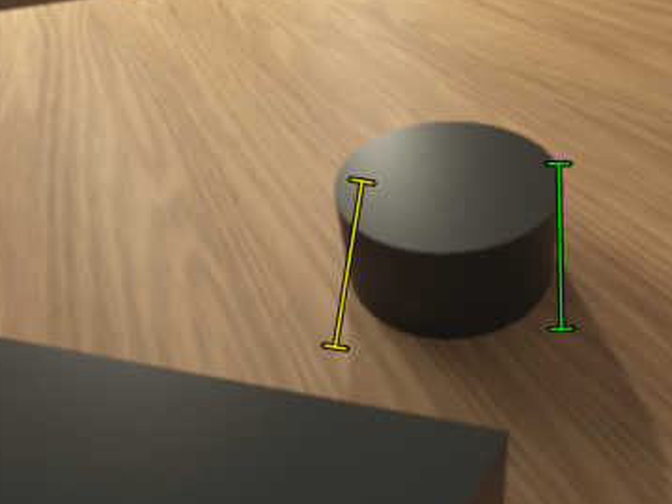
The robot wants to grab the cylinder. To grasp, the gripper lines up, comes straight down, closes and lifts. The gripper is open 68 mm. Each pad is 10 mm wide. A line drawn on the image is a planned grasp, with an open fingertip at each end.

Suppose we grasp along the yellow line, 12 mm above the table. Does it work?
No.
